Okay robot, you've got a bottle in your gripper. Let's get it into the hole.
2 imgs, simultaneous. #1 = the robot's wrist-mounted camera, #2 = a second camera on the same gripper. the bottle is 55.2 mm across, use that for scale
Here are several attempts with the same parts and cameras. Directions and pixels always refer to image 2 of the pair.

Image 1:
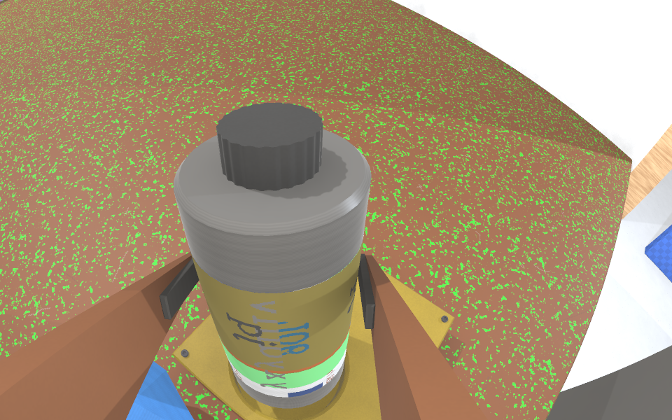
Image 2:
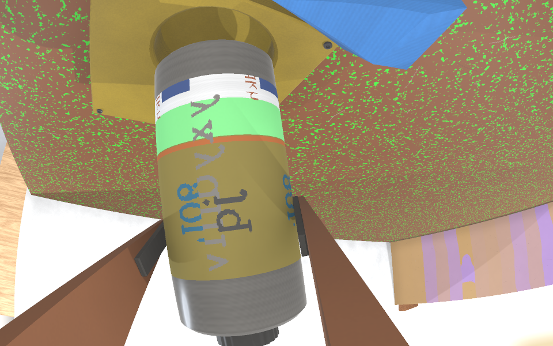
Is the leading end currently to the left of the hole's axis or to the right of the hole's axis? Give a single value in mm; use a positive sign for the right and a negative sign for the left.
1.2

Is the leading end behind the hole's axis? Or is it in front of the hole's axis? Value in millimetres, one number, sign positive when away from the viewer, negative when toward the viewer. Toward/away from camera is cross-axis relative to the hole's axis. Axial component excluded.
0.7

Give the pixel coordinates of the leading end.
(213, 69)

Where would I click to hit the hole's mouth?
(212, 56)

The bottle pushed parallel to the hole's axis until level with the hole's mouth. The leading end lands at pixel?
(215, 58)

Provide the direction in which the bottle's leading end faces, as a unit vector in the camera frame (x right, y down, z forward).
[-0.14, -0.98, 0.11]

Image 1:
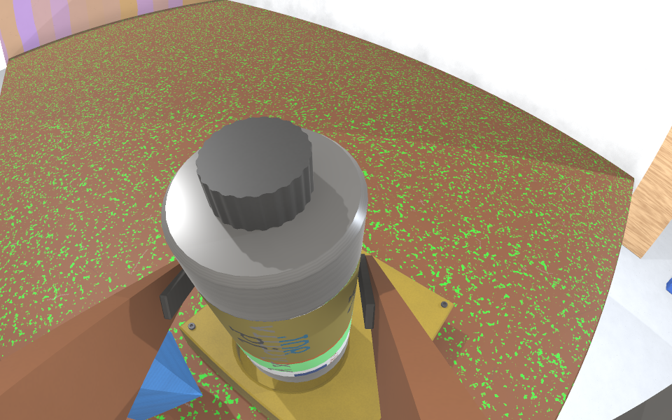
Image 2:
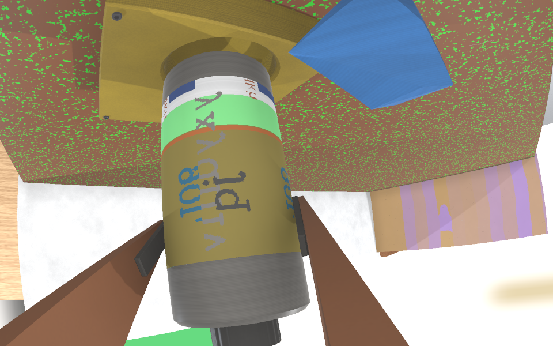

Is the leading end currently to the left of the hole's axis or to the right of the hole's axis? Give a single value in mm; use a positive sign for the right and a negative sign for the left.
-1.9

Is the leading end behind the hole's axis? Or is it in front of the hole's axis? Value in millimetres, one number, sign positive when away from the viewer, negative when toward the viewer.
1.8

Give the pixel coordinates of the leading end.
(216, 85)

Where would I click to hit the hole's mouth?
(220, 73)

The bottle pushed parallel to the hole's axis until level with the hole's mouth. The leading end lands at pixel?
(216, 75)

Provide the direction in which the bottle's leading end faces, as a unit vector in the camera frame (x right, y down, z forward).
[-0.16, -0.93, 0.34]

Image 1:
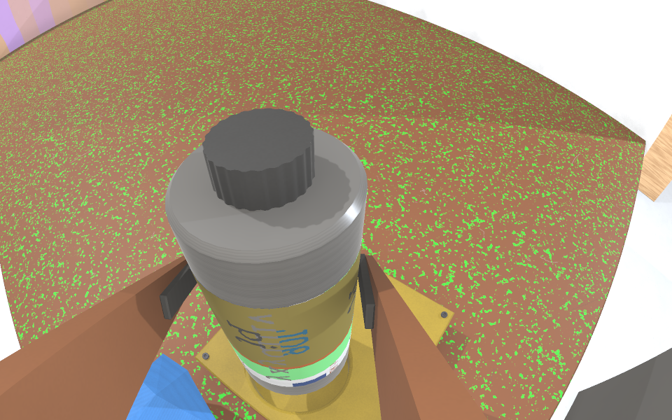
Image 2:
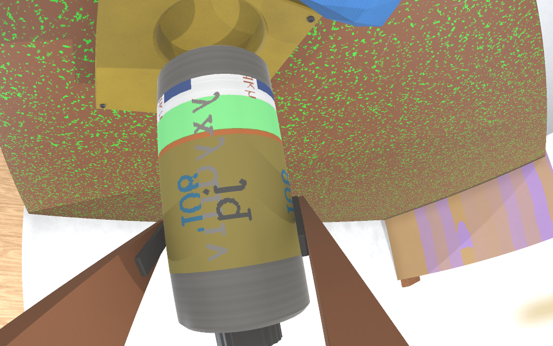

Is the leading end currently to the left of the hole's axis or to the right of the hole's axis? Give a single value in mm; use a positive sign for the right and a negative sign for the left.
0.4

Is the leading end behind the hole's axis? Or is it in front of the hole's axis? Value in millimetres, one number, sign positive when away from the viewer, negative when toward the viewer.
2.6

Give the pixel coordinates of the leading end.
(213, 78)

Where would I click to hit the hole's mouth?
(210, 39)

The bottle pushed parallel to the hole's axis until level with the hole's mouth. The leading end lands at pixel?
(211, 42)

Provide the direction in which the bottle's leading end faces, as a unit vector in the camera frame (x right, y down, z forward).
[-0.16, -0.96, 0.23]
